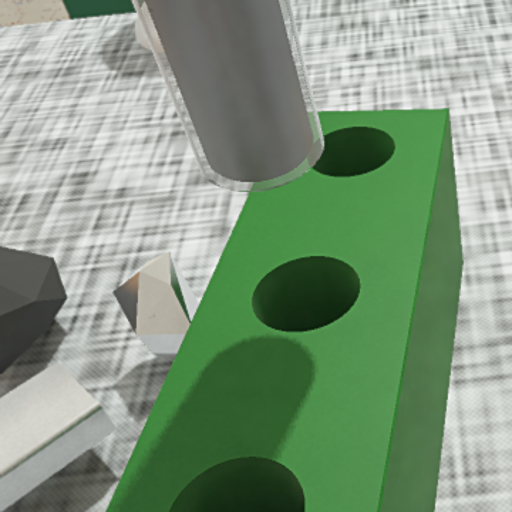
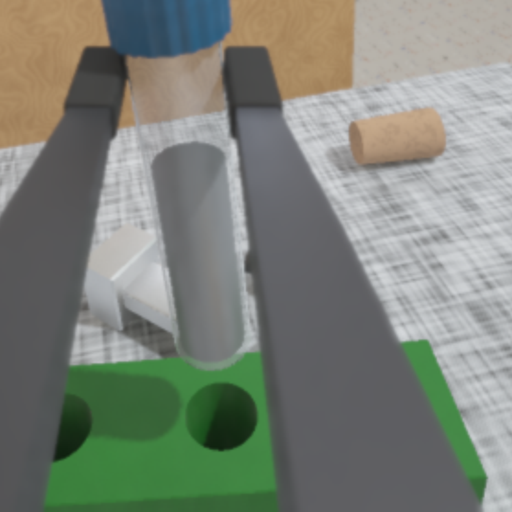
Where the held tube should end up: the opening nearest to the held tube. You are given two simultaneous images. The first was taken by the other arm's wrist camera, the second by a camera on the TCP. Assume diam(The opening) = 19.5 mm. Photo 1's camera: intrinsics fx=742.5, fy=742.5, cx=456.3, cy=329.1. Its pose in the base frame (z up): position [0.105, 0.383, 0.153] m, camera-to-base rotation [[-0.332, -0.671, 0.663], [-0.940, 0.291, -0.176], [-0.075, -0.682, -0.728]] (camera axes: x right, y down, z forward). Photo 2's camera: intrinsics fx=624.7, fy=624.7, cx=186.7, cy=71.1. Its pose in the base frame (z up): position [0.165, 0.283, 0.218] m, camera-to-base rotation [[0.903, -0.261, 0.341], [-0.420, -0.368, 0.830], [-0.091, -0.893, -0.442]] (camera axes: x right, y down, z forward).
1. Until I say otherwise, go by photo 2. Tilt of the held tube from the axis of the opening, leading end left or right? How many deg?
Right, 1 deg
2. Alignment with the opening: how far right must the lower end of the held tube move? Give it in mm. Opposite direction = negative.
0
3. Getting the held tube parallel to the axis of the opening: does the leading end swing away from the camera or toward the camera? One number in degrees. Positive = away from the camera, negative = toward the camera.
0
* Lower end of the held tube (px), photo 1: [264, 157]
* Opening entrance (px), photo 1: [306, 292]
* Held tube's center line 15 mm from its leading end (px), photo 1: [234, 64]
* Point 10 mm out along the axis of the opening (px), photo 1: [292, 249]
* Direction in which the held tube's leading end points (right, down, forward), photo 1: [0.08, 0.66, 0.74]
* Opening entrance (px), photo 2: [221, 414]
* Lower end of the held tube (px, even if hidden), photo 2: [212, 339]
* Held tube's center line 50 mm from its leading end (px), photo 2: [189, 173]
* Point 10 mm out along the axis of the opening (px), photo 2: [218, 389]
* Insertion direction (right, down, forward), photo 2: [0.09, 0.89, 0.44]
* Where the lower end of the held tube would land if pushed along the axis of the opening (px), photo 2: [220, 414]
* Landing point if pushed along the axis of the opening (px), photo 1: [306, 292]
